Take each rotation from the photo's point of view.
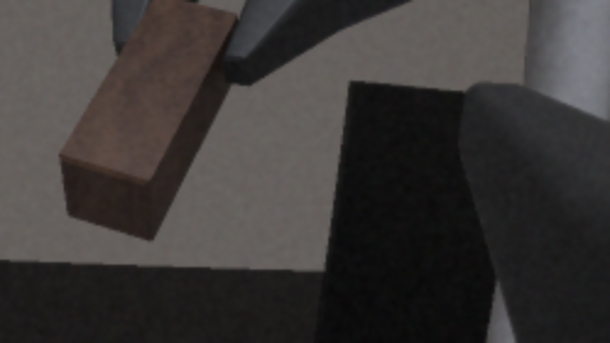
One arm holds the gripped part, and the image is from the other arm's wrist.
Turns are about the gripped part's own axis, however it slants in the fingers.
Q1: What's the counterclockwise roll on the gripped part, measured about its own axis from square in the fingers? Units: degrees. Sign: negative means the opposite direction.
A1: -9
